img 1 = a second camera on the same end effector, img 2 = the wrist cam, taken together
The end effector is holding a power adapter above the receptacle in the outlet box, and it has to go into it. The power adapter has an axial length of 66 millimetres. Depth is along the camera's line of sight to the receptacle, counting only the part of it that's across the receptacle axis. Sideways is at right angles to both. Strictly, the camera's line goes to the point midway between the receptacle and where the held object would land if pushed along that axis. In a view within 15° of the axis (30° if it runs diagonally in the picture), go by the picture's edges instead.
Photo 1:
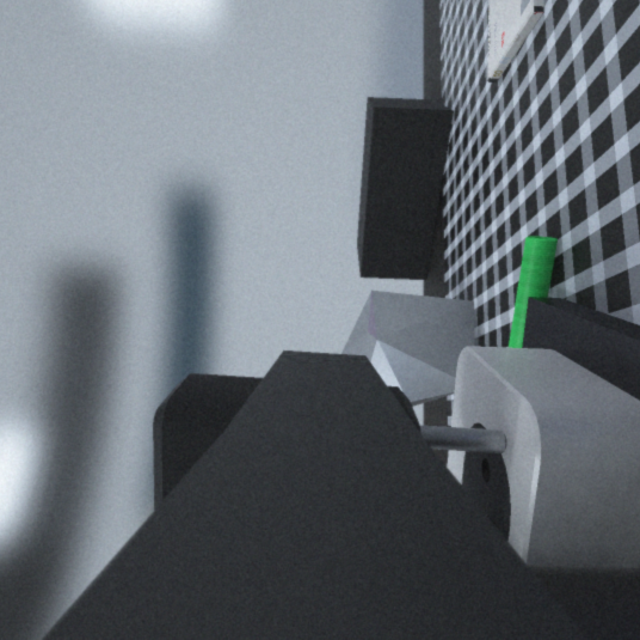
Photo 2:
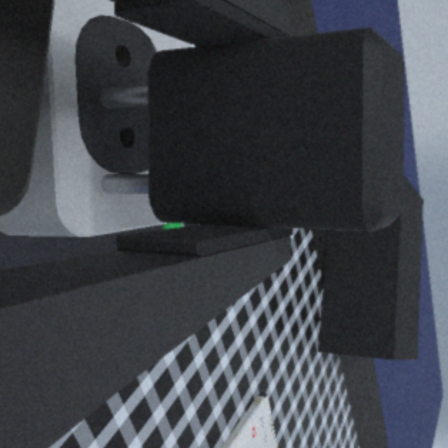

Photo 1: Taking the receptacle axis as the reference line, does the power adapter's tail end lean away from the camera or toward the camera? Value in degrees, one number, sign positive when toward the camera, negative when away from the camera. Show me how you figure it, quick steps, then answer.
Tip at [496, 485]
50 mm back along its center line: [246, 469]
If it were straight, that would be at [246, 476]
The difference has a component of 0.7 px toward the camera
At about 0.76 px/mm, that's 0.7 / 0.76 = 0.9 mm
Its tail end leans asin(0.9 / 50) = 1° that way, so its tip points away from the camera
Final answer: 1
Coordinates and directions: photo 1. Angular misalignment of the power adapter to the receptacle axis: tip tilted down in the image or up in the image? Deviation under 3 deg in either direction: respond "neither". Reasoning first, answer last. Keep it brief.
Tip at [496, 485]
50 mm back along its center line: [246, 469]
If it were straight, that would be at [246, 476]
The difference has a component of 6.3 px up in the image
At about 5.36 px/mm, that's 6.3 / 5.36 = 1.2 mm
Its tail end leans asin(1.2 / 50) = 1° that way, so its tip points down in the image
Final answer: neither
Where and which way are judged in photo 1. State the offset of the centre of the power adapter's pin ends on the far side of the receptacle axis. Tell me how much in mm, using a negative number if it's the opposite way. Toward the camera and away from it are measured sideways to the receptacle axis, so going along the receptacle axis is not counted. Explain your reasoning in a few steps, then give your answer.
Photo 1: tip at [496, 485], receptacle at [481, 509]
Photo 2: tip at [106, 141], receptacle at [125, 97]
Let g be the gap along the axis, d the offset away from photo 1's camera, and s the offset downward in photo 1
s ≈ -4.9 mm
In photo 1 it looks -3.3 mm out along the axis: 0.95 g + 0.31 d + 0.01 s = -3.3
In photo 2 it looks 9.2 mm across the axis (down is positive): -0.39 d - 0.92 s = 9.2
Solving: g = 0.5 mm, d = -12.0 mm
Final answer: -12.0
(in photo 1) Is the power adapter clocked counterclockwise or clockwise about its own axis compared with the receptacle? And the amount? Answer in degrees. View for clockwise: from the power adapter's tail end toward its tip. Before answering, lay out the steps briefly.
Across its tip, its midline runs from [487, 535] to [505, 432]
Matched to the receptacle, that would run from [488, 536] to [504, 431]
So it's rolled about 2° clockwise
Final answer: Clockwise, 2 deg
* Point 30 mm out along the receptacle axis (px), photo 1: [345, 504]
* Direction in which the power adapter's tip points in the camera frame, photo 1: [1.00, 0.07, 0.02]
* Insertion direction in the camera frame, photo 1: [1.00, 0.04, 0.01]
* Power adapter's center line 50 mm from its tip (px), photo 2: [312, 134]
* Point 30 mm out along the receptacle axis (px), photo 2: [235, 84]
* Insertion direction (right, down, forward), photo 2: [-0.92, 0.02, 0.39]
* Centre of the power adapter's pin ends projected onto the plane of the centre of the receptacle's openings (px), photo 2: [104, 141]
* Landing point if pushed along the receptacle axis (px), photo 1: [498, 485]
